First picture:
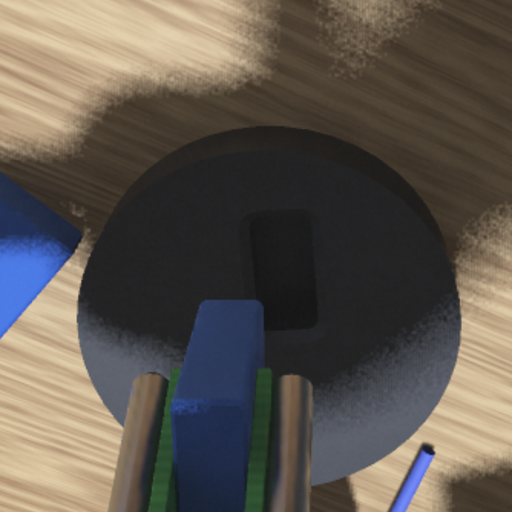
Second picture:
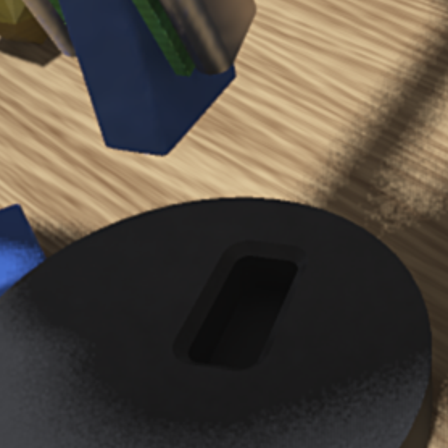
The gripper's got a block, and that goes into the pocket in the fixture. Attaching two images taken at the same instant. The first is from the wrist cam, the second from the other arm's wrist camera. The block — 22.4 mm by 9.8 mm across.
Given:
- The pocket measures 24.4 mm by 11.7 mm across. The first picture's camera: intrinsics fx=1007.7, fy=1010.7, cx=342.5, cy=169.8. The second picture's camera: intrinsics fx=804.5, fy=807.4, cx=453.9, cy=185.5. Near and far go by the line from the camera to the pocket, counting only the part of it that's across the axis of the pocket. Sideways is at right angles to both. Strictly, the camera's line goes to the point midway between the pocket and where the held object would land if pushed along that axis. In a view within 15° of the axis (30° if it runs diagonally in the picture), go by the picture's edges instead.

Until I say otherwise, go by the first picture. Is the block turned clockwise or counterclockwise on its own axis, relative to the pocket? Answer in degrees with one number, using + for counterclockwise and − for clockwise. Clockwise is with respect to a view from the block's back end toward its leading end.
-4

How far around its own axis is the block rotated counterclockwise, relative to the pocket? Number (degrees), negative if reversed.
-4

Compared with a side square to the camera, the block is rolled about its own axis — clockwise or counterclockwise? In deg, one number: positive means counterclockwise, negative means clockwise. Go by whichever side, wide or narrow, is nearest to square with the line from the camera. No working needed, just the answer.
12

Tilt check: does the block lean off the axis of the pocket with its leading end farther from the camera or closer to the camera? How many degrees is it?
1° farther

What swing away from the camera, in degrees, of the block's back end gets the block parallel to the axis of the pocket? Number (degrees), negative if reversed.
1

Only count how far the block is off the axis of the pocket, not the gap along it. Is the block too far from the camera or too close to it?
Too close to the camera, by 2.3 mm.

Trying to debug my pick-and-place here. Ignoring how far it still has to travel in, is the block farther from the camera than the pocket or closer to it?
Closer
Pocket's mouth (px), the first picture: (284, 278)
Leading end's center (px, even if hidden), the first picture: (233, 362)
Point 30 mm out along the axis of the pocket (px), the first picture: (276, 363)
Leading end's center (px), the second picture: (175, 111)
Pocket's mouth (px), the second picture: (244, 300)
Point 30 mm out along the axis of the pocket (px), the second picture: (212, 157)
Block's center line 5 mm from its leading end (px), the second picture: (168, 81)
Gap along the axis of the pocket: 34.9 mm
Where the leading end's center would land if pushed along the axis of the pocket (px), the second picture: (217, 280)
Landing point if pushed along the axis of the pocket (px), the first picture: (250, 263)
